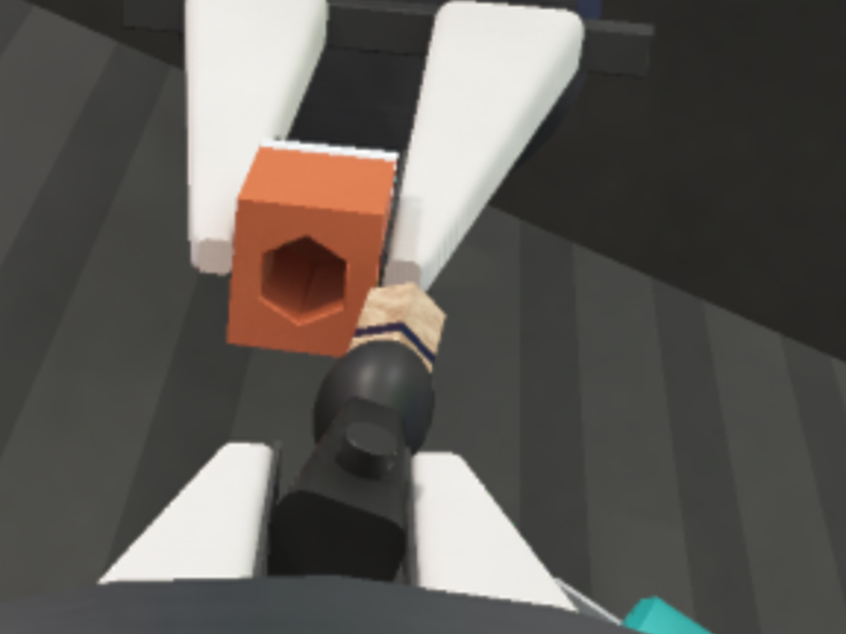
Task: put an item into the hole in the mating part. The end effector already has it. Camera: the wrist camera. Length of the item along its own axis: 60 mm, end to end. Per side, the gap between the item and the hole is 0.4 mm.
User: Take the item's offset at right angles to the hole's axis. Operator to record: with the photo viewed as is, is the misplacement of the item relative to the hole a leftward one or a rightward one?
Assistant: Rightward
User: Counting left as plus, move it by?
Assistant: 13.3 mm
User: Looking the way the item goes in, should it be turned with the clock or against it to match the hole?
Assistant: Against it
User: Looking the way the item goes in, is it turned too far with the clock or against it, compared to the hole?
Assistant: With it
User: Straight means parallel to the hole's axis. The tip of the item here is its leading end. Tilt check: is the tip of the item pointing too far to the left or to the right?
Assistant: right
